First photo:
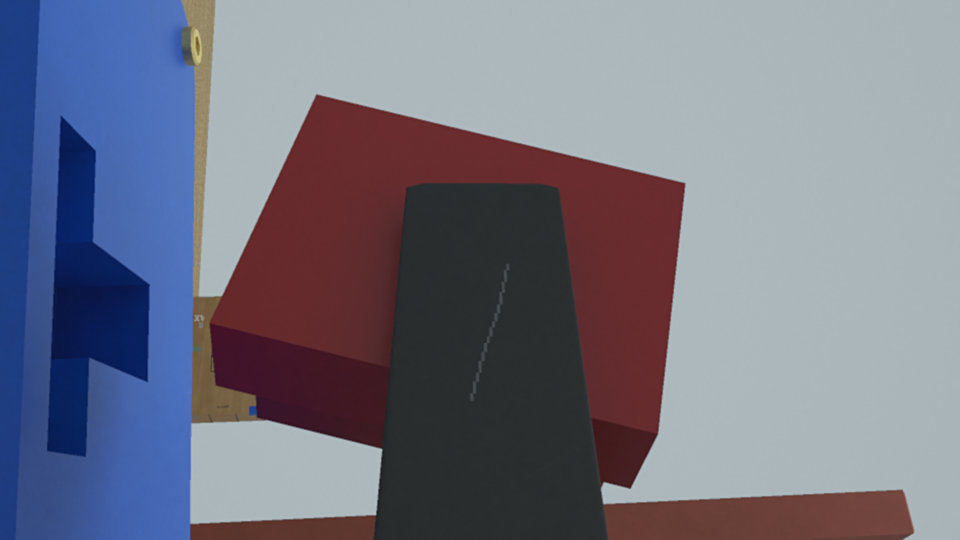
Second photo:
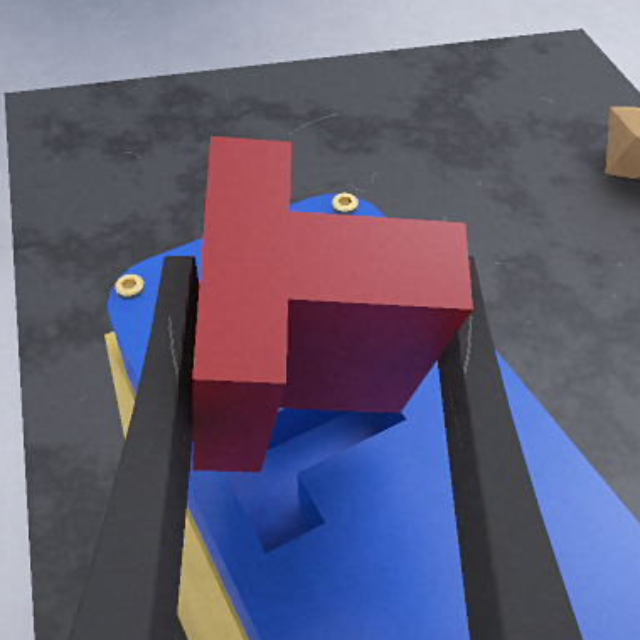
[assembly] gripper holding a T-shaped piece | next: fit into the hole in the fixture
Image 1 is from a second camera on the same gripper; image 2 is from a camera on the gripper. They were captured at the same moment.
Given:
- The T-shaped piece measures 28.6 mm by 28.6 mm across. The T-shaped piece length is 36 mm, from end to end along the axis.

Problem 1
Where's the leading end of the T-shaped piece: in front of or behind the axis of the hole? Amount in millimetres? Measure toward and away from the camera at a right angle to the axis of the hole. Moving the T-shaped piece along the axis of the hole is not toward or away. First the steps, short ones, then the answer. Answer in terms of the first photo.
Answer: The first photo: leading end at (270, 296), hole at (107, 308)
The second photo: leading end at (300, 373), hole at (309, 431)
Let g be the gap along the axis, d the offset away from the first photo's camera, and s the offset downward in the first photo
s ≈ -0.5 mm
In the first photo it looks 15.1 mm out along the axis: 0.96 g + 0.3 d = 15.1
In the second photo it looks -0.9 mm across the axis (right is positive): 0.79 d + 0.61 s = -0.9
Solving: g = 16.0 mm, d = -0.8 mm
Answer: in front, 0.8 mm
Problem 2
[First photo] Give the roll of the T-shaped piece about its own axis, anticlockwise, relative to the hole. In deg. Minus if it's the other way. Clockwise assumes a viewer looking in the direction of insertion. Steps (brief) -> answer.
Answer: Across its leading end, its midline runs from (218, 417) to (314, 195)
Matched to the hole, that would run from (228, 440) to (310, 161)
So it's rolled about 27° clockwise
Answer: -27
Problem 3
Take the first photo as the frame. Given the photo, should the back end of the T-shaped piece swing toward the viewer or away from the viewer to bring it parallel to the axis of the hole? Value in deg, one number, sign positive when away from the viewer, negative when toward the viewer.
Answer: 3
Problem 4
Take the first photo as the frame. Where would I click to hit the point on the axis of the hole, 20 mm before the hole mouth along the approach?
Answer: (312, 300)
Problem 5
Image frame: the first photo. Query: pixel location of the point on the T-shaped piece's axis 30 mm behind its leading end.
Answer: (568, 370)
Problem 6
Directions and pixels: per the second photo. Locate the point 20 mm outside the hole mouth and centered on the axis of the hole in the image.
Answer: (306, 356)
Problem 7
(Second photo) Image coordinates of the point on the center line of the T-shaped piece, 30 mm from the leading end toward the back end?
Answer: (329, 283)
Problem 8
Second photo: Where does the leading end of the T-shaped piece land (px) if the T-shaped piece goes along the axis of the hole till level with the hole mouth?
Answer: (303, 431)
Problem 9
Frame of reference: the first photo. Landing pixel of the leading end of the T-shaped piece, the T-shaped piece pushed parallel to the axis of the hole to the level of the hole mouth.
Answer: (105, 303)
